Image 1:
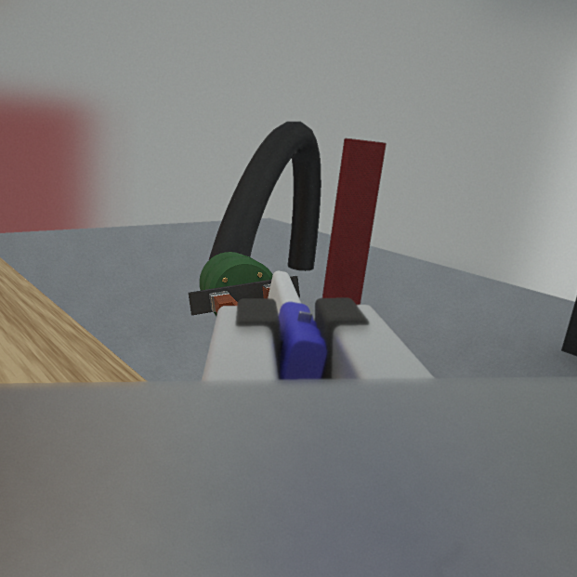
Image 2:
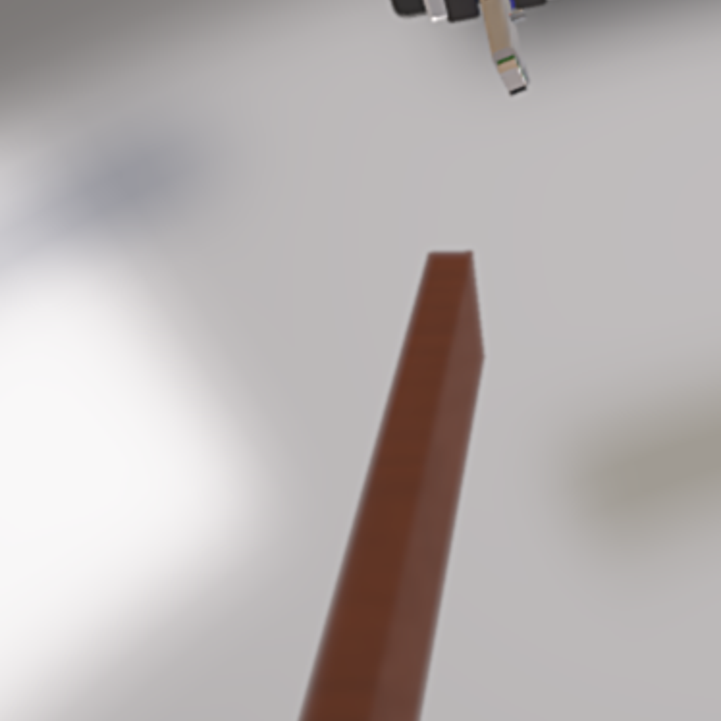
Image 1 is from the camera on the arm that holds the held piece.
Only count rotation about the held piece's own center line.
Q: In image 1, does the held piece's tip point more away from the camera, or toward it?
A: Away
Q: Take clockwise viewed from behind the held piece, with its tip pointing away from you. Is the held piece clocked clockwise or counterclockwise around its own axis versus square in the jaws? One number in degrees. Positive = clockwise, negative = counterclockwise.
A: 12.0
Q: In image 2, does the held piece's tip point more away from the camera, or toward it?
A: Toward
